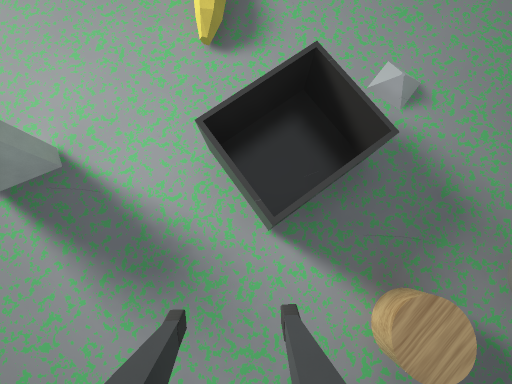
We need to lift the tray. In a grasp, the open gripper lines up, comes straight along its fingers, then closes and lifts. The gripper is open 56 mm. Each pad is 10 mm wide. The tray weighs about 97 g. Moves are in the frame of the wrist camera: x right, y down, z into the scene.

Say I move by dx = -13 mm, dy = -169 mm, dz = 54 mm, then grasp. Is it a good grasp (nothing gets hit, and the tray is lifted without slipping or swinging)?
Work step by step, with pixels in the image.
Open fingertips: (189, 74) and (258, 71)
Their height above the table: 35 mm
Way in: a finger hits the tray at (272, 69).
Answer: No.

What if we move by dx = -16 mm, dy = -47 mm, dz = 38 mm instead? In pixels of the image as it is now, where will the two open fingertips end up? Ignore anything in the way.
(178, 229) and (253, 226)

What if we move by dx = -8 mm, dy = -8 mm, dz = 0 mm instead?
(173, 305) and (267, 301)
